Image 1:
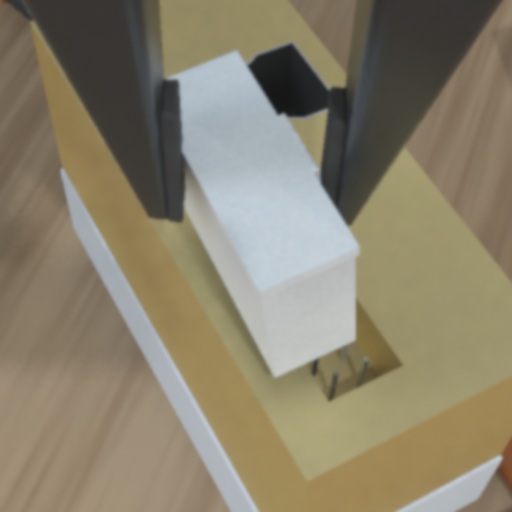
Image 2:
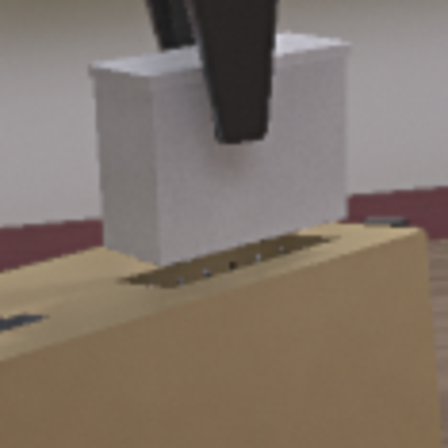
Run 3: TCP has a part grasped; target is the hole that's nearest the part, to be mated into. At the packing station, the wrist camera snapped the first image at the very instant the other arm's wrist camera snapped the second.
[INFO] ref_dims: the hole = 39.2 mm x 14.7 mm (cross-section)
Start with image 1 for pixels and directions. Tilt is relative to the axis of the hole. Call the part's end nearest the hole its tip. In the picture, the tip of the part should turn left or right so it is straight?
left

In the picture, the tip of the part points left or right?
right

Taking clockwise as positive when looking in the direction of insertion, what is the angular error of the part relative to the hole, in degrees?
4°

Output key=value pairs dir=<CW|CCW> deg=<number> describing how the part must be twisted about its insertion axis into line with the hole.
dir=CCW deg=4

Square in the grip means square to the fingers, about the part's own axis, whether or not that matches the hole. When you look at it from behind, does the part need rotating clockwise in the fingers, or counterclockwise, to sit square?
clockwise

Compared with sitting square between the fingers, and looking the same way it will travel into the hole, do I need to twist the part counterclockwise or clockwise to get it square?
clockwise

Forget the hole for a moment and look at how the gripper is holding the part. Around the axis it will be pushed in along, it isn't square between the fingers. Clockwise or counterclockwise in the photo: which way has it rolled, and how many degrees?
counterclockwise, 26 degrees

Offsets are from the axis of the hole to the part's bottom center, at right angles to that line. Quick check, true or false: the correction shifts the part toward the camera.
True

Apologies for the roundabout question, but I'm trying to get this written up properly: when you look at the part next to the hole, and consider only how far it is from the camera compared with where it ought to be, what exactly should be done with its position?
Move it closer to the camera

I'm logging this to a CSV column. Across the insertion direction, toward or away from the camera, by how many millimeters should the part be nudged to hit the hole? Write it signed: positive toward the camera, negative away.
0.9

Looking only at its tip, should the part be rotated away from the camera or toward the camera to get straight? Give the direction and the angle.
Toward the camera, 4°

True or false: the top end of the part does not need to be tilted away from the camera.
False

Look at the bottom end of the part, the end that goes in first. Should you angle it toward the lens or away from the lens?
toward

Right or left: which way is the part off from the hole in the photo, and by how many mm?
Left, 7.9 mm

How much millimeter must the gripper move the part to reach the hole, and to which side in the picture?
7.9 mm to the right
